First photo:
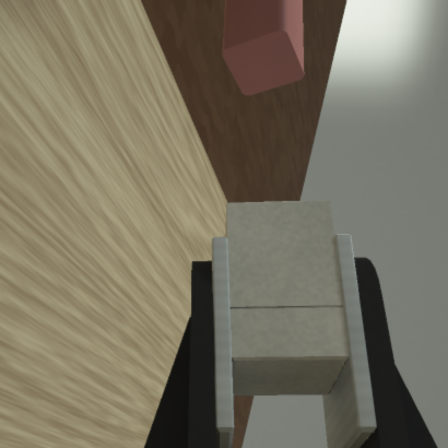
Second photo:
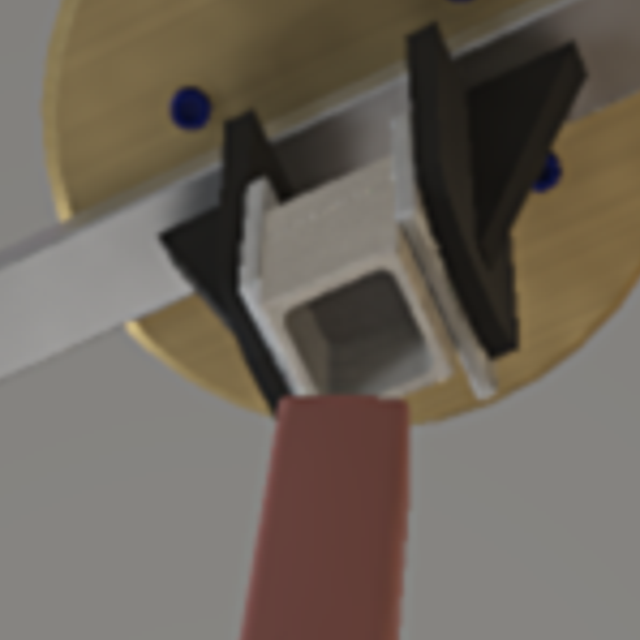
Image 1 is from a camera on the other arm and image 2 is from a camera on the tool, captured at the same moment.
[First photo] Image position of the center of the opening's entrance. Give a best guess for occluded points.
(273, 228)
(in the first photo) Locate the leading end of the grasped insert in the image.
(263, 64)
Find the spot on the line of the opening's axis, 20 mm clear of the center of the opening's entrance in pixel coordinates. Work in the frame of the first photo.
(266, 125)
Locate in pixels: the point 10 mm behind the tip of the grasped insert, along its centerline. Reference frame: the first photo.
(264, 23)
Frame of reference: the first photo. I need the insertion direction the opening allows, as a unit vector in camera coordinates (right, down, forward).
[-0.02, 0.90, -0.44]
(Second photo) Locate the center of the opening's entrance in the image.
(358, 341)
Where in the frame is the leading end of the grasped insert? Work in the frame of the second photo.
(344, 455)
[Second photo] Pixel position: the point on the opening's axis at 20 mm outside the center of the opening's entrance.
(359, 435)
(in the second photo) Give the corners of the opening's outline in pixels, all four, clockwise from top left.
(276, 313), (390, 262), (439, 369), (328, 416)
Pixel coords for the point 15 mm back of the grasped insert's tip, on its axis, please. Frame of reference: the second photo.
(333, 546)
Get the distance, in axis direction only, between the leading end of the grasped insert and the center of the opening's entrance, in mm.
30.1
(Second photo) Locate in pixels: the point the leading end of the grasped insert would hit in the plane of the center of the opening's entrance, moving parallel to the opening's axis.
(344, 310)
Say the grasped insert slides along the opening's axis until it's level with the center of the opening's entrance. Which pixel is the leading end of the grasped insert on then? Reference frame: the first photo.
(274, 215)
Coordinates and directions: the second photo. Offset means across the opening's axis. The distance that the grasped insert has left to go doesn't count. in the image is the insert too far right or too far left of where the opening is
too far left
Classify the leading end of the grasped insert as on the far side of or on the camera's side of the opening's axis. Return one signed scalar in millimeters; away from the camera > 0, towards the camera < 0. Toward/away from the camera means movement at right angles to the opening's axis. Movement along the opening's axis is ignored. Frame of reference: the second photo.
-3.2
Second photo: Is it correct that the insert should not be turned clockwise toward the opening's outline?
Yes
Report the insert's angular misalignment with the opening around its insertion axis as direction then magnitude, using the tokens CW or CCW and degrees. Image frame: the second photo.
CW 23.8
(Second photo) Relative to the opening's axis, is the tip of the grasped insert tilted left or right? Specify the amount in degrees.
3.4 degrees right
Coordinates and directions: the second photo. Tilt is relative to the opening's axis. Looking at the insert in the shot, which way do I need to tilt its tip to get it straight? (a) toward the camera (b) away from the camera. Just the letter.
b
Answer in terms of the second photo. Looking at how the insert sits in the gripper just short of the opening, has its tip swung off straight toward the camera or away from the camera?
Its tip has swung 1.7° toward the camera.
